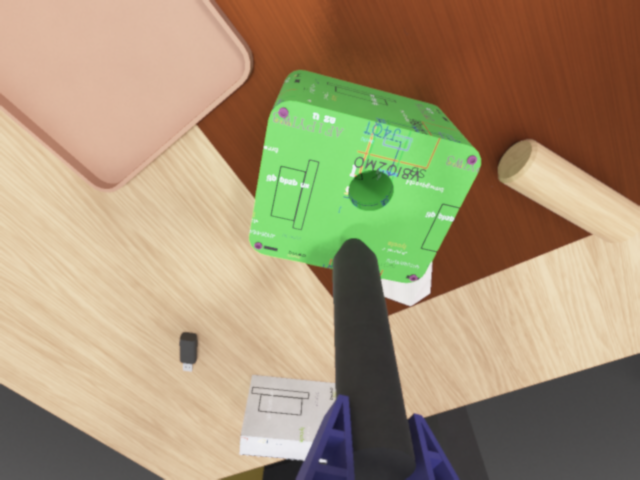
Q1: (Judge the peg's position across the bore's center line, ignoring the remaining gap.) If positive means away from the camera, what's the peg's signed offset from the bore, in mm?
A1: +20.6 mm

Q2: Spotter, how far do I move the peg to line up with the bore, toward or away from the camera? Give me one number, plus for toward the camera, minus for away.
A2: +20.6 mm

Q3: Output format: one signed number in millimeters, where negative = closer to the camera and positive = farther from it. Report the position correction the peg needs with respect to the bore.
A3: -20.6

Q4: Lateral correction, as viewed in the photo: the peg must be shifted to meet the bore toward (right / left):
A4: Right
